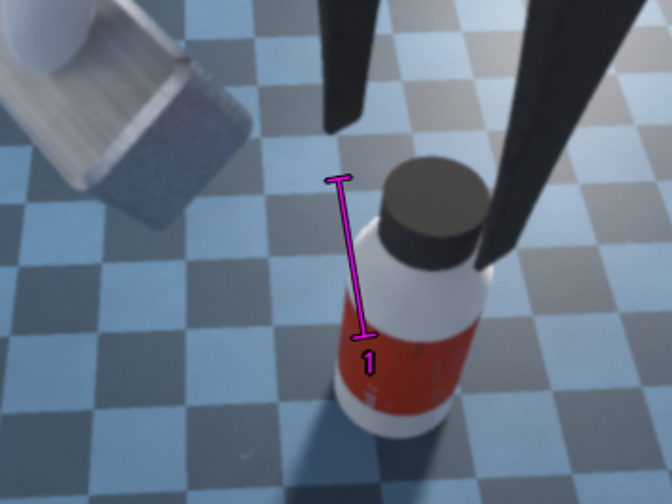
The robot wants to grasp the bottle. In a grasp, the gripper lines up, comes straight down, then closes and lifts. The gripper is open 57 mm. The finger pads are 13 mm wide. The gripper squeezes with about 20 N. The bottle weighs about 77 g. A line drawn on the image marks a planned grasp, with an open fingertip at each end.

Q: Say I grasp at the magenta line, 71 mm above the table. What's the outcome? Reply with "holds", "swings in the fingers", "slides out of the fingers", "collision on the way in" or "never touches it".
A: slides out of the fingers
